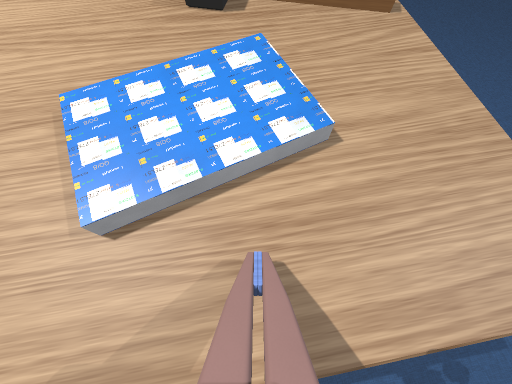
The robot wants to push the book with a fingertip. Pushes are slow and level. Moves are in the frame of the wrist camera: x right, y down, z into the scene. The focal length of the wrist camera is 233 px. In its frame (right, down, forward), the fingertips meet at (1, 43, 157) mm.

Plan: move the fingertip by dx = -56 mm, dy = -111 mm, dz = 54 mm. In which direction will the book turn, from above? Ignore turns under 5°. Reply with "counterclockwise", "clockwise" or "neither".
neither

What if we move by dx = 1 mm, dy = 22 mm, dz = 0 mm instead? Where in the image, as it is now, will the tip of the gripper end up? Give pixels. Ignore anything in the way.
(259, 289)
